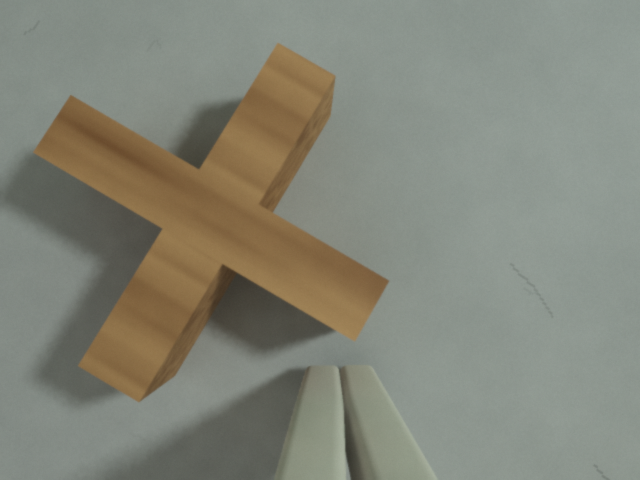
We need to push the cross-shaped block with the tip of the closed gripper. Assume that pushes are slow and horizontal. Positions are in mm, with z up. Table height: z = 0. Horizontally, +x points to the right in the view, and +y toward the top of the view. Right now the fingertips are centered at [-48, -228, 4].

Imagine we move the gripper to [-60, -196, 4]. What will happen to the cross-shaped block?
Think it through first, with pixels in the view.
The push goes from [339, 391] to [292, 261].
In the view, it goes mostly up.
The center of mass is at [222, 223]. Projected to the push's height, it's at [228, 227].
The push's line passes right of the center of mass.
Pushing up, right of the center of mass, turns it counterclockwise.
Answer: It slides, and turns counterclockwise by about 20° (seen from above).
